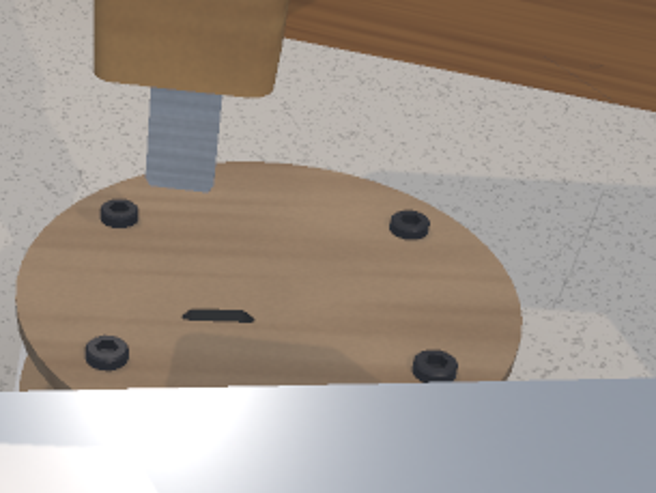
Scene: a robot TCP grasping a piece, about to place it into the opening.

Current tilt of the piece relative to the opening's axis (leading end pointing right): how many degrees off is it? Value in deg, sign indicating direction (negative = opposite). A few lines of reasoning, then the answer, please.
Leading end at [179, 186]
20 mm back along its center line: [191, 40]
If it were straight, that would be at [187, 40]
The difference has a component of 3.1 px right
At about 8.26 px/mm, that's 3.1 / 8.26 = 0.4 mm
Its tail end leans asin(0.4 / 20) = 1° that way, so its leading end points left
Answer: -1

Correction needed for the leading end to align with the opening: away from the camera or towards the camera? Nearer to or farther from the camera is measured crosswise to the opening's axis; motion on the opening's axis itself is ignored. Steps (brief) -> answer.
Leading end at [179, 186], opening at [218, 315]
Gap along the axis ≈ 18.0 mm
Pushed straight in, it lands at [173, 300]
Its miss has a component of 12.1 px away from the camera
Scale that way ≈ 4.22 px/mm
Offset = 12.1 / 4.22 = 2.9 mm
Answer: towards

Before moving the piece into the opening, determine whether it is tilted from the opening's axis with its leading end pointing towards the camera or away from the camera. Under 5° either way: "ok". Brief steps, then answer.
Leading end at [179, 186]
20 mm back along its center line: [191, 40]
If it were straight, that would be at [187, 40]
The difference has a component of 0.1 px away from the camera
At about 3.72 px/mm, that's 0.1 / 3.72 = 0.0 mm
Its tail end leans asin(0.0 / 20) = 0° that way
Answer: ok

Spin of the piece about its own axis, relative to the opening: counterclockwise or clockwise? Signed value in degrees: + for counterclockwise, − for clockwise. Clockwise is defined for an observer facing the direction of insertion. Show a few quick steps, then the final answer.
Across its leading end, its midline runs from [151, 182] to [208, 189]
Matched to the opening, that would run from [151, 184] to [208, 187]
So it's rolled about 7° clockwise
Answer: -7

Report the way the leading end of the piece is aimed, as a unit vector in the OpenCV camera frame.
[-0.02, 0.72, 0.69]

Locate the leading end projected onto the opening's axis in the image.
[227, 200]
